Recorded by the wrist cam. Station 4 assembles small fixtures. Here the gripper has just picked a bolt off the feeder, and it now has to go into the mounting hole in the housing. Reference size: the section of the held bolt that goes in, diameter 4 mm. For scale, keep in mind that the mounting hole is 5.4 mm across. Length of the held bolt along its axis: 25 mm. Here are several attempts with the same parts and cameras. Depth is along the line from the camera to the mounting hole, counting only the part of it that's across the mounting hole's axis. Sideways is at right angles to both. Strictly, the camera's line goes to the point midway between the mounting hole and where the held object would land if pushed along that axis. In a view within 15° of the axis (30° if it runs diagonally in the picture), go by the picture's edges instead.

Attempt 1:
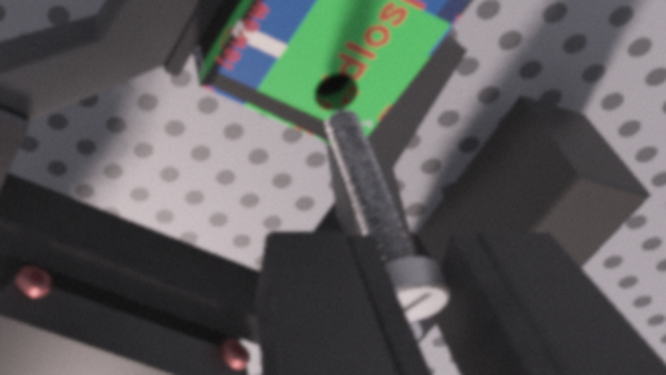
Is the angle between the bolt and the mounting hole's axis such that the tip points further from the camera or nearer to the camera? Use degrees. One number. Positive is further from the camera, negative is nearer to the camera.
-16.8
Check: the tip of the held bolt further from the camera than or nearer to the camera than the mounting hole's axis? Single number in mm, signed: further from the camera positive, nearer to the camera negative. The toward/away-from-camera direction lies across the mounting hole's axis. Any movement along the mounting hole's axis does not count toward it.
1.4
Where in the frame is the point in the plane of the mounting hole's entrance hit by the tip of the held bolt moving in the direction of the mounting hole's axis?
(334, 103)

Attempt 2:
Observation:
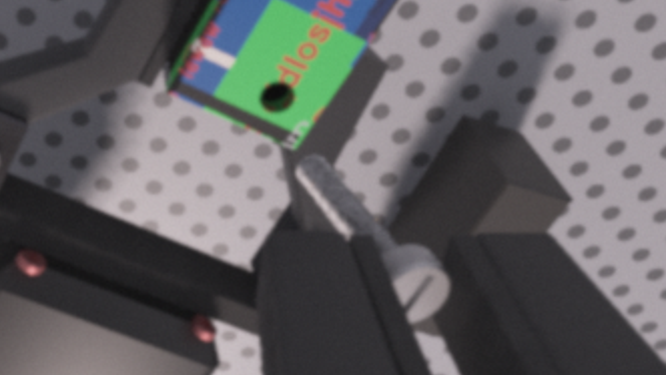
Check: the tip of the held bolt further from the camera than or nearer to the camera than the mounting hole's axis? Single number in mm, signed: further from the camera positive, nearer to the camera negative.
-1.0
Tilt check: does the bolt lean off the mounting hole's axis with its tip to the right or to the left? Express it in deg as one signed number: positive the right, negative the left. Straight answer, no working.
-10.5
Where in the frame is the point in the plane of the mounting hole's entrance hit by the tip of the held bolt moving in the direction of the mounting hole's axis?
(278, 90)

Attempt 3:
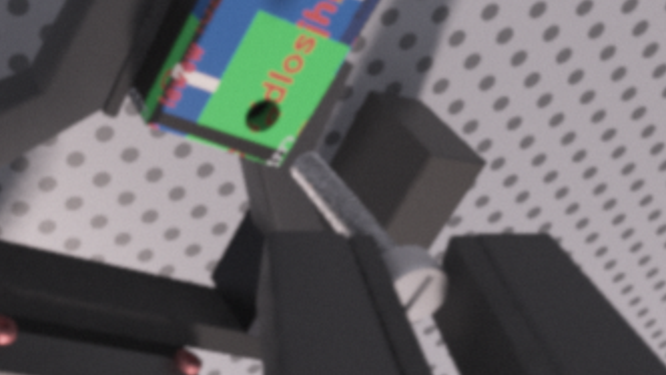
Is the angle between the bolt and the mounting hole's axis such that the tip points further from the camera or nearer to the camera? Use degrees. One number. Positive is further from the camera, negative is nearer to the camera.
2.1
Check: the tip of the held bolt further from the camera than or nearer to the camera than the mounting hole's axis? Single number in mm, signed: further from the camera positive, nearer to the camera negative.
-0.1
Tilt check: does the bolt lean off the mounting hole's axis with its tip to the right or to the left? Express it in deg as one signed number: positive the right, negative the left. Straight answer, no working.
0.5
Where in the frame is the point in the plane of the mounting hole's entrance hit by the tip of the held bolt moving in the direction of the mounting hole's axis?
(262, 115)

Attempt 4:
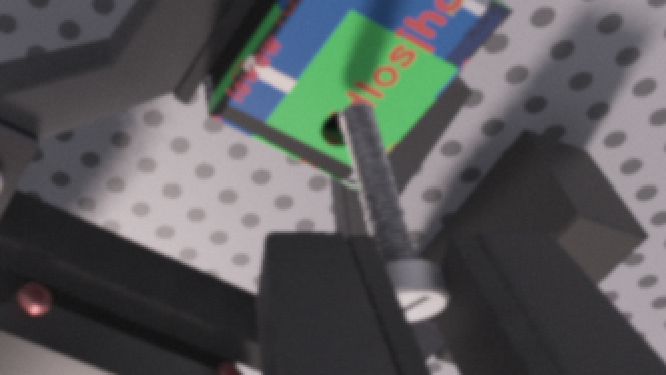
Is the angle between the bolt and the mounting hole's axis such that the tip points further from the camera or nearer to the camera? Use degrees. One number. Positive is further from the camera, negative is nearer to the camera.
-19.0
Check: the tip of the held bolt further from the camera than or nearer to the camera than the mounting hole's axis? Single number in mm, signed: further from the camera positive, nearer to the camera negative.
-3.4
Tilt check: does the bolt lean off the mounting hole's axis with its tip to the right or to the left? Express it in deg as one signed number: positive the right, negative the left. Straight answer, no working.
6.9
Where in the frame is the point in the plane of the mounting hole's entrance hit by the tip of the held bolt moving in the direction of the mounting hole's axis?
(351, 100)

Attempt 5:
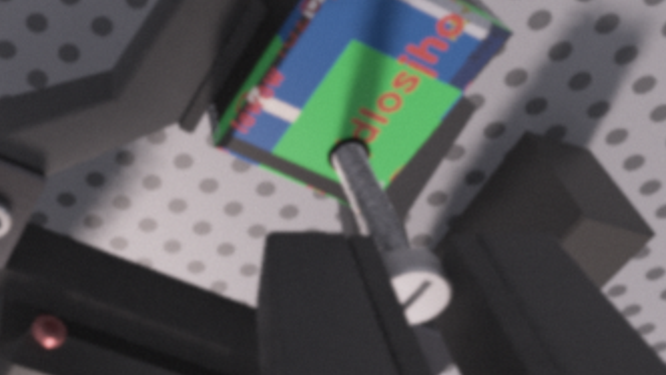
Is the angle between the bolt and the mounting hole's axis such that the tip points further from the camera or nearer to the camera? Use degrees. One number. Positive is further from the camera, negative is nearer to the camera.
0.1
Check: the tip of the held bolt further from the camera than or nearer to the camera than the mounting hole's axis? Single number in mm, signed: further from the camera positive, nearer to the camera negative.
0.2
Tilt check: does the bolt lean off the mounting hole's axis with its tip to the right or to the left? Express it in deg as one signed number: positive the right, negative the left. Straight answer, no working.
0.2
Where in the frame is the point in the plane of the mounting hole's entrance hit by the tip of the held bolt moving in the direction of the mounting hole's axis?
(348, 156)

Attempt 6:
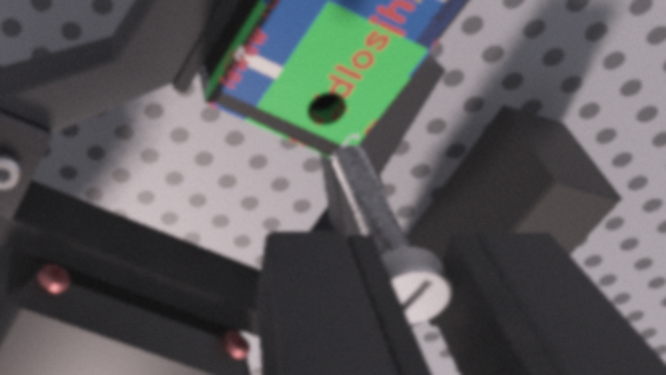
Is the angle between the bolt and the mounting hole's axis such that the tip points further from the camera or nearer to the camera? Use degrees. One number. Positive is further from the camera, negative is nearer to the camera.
0.0
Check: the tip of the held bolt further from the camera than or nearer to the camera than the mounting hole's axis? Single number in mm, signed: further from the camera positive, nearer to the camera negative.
0.0
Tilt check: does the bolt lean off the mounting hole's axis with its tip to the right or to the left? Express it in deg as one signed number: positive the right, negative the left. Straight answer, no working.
0.0
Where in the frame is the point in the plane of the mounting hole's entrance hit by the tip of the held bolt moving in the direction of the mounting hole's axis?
(326, 108)

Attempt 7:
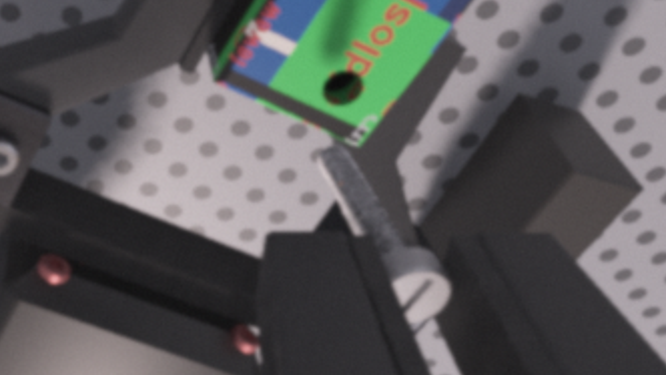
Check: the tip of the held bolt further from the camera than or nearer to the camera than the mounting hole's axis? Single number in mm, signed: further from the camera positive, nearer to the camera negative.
3.4
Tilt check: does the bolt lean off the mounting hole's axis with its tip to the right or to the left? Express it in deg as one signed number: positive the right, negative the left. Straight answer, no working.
-4.4
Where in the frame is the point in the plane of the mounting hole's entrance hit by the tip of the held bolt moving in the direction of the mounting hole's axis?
(317, 123)

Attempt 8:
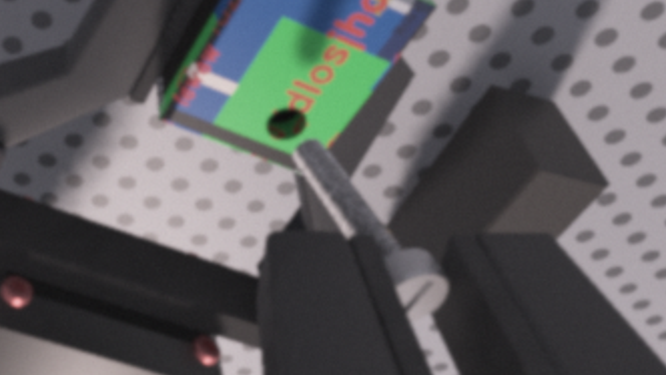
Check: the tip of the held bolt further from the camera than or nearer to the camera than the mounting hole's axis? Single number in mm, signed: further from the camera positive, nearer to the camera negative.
-0.7
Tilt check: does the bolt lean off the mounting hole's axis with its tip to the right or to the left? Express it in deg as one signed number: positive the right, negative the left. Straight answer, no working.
-12.2
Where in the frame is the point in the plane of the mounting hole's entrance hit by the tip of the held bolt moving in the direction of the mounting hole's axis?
(296, 116)
